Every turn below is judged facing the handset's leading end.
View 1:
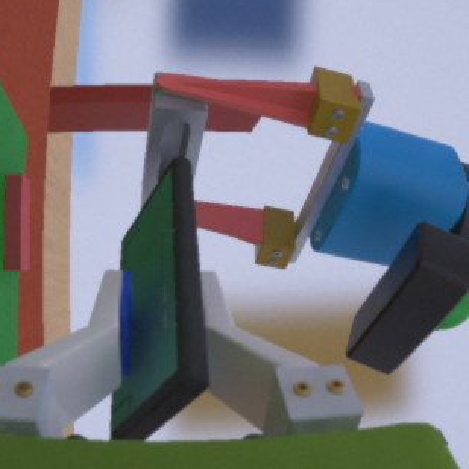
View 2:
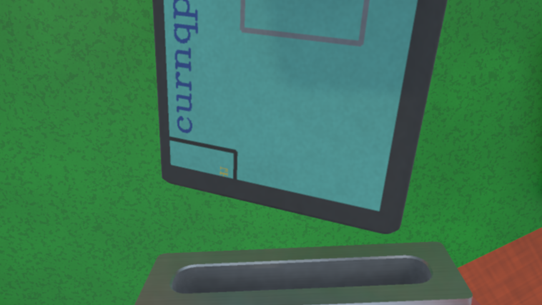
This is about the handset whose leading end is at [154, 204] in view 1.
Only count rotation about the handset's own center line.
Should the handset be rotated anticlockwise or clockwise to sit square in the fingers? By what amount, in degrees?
clockwise, 25.5 degrees
